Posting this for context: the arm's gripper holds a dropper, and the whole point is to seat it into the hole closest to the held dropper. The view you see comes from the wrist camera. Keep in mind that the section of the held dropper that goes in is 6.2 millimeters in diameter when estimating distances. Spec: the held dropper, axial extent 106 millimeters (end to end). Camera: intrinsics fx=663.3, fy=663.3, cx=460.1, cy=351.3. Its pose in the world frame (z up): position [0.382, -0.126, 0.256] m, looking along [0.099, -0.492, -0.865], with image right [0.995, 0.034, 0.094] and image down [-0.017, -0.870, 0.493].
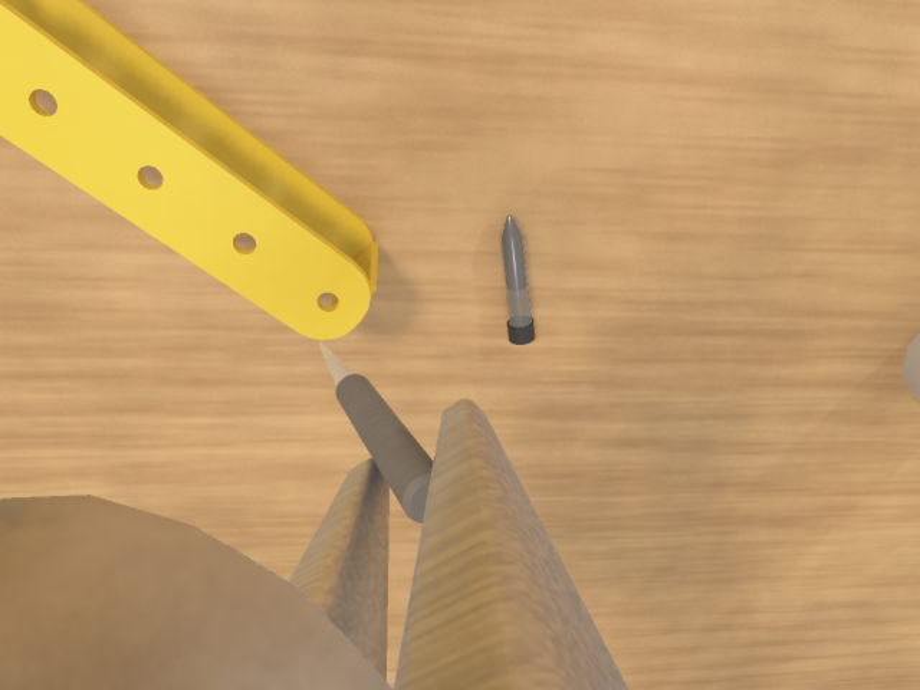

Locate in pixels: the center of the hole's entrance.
(328, 302)

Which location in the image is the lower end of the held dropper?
(320, 344)

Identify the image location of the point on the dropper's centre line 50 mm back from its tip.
(355, 393)

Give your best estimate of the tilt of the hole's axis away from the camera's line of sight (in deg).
25.8°

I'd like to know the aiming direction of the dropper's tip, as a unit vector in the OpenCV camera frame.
[-0.35, -0.24, 0.91]

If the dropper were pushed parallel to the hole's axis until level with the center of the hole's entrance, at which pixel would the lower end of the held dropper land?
(328, 304)

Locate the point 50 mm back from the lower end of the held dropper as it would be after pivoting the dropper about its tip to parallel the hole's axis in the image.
(302, 447)

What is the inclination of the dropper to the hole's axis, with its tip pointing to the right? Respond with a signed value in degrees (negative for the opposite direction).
-11.2

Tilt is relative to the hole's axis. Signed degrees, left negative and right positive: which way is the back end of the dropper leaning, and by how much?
+11.2°

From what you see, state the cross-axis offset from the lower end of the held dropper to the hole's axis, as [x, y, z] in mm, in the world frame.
[0.0, 0.8, 0.0]

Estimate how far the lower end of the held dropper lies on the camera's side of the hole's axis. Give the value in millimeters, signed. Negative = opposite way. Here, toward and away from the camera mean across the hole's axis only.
-0.7

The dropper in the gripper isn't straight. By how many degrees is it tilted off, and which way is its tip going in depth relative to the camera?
17.8°, tip away from the camera

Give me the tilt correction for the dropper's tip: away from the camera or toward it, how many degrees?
Toward the camera, 17.8°

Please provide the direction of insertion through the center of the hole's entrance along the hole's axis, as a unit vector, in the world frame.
[0.00, 0.00, -1.00]

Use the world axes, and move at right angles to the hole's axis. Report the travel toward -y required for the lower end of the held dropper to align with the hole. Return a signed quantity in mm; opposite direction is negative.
-0.8

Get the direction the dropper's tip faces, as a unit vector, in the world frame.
[-0.26, -0.25, -0.93]
